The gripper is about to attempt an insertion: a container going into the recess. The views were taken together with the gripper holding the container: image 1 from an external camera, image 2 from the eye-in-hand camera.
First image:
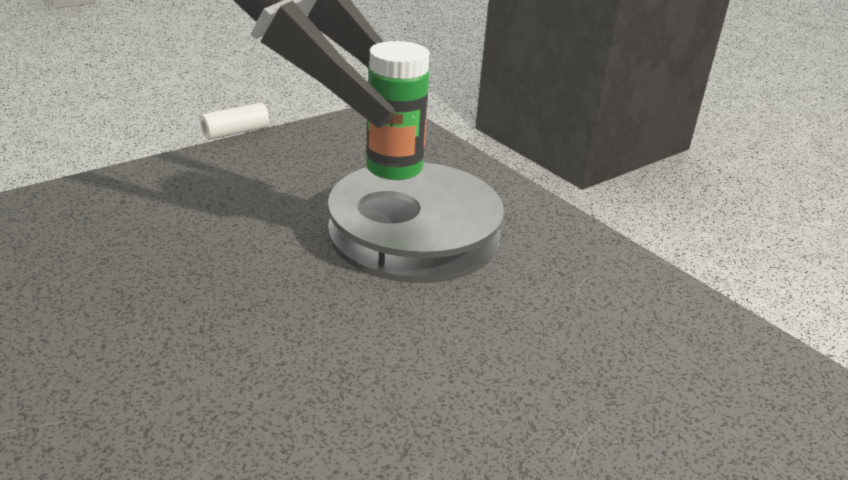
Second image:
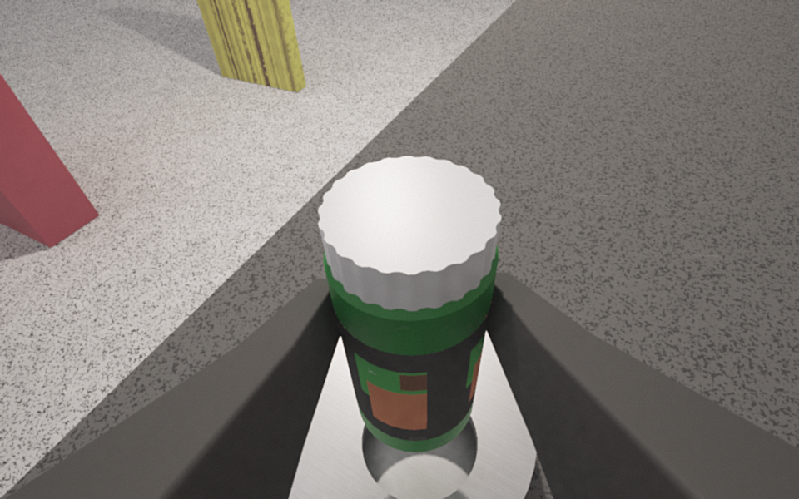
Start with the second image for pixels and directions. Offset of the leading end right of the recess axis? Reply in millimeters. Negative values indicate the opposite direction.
-1
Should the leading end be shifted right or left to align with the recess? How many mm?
1 mm right
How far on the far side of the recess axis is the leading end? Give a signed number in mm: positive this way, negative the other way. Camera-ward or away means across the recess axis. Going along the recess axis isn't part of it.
3
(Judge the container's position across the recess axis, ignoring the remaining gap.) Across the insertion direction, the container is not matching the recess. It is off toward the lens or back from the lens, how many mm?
Back from the lens, 3 mm.
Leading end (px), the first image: (394, 167)
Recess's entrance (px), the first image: (389, 206)
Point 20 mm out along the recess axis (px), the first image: (390, 184)
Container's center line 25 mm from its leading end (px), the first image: (395, 138)
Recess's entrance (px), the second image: (419, 438)
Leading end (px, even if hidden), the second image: (415, 394)
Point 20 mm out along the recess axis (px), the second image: (418, 418)
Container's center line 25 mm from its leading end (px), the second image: (414, 360)
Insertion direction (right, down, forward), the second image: [0.04, 0.71, 0.71]
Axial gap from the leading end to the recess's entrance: 35 mm
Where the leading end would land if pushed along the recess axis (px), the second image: (416, 431)
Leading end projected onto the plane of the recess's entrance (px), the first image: (392, 206)
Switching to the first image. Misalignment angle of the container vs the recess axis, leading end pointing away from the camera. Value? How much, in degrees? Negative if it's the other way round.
0
